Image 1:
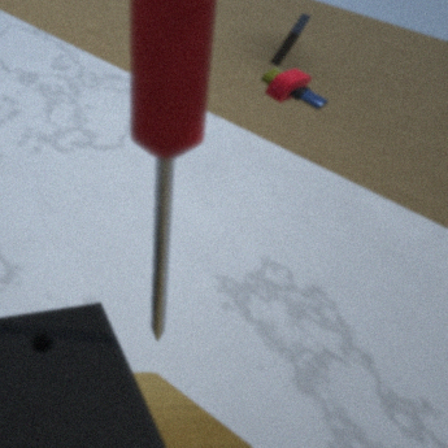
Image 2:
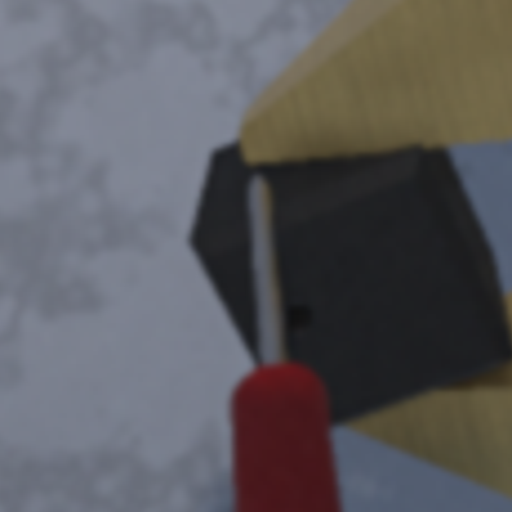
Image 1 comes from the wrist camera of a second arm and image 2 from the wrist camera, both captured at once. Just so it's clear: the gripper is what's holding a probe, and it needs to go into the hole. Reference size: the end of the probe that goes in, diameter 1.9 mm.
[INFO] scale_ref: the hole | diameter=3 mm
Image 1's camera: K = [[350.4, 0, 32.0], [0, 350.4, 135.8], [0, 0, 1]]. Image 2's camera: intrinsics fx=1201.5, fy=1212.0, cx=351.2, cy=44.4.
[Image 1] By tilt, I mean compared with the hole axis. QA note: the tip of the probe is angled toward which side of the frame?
Right

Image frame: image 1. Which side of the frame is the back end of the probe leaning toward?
Left

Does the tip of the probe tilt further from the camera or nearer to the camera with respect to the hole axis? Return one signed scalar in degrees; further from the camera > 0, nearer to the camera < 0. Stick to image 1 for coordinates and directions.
7

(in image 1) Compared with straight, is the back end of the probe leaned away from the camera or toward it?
Toward the camera

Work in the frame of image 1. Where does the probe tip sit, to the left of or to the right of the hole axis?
Right

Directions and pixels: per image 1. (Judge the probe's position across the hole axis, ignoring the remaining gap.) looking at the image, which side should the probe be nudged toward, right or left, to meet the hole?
left
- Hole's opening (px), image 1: [41, 342]
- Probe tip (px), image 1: [157, 340]
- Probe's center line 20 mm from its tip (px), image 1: [162, 228]
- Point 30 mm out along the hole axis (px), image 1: [39, 144]
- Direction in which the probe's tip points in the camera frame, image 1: [0.12, 0.90, 0.42]
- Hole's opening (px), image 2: [298, 318]
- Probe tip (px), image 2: [257, 175]
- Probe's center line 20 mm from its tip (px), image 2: [269, 301]
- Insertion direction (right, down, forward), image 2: [0.00, -0.33, 0.94]
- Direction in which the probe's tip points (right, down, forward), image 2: [-0.12, -0.40, 0.91]
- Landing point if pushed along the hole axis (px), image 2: [257, 173]
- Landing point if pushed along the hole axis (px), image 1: [157, 342]

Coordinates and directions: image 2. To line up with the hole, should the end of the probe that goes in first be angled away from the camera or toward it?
away

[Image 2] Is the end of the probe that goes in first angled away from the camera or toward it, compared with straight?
toward
